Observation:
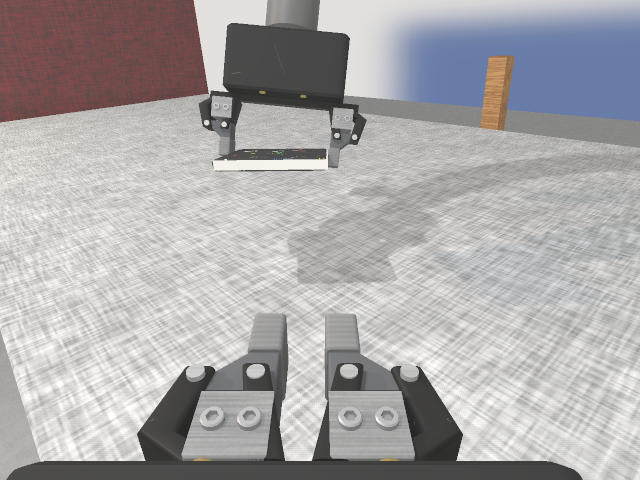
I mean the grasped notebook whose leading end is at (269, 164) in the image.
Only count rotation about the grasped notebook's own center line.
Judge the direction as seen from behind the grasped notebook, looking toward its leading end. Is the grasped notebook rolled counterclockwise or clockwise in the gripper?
Clockwise

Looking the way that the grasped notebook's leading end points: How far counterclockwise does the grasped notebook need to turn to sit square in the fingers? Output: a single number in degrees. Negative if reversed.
6

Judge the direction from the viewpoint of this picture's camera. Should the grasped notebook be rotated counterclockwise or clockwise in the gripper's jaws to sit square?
Clockwise

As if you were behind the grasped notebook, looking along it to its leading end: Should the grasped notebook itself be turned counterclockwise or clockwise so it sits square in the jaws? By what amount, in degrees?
Counterclockwise, 6°
